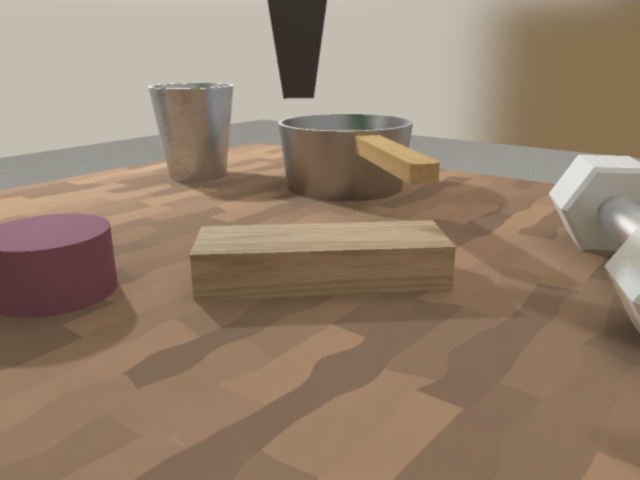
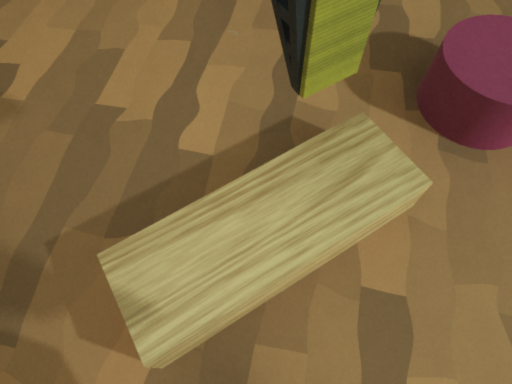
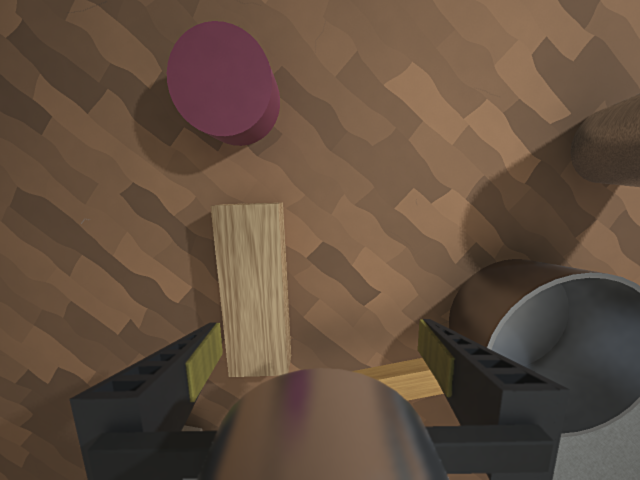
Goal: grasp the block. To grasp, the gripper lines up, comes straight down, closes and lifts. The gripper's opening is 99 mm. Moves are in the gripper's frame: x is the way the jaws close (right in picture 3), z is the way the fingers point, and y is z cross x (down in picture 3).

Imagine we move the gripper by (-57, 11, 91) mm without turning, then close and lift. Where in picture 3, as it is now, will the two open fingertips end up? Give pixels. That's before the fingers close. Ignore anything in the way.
(195, 291) and (311, 289)

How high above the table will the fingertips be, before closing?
17 mm

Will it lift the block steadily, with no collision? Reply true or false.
true
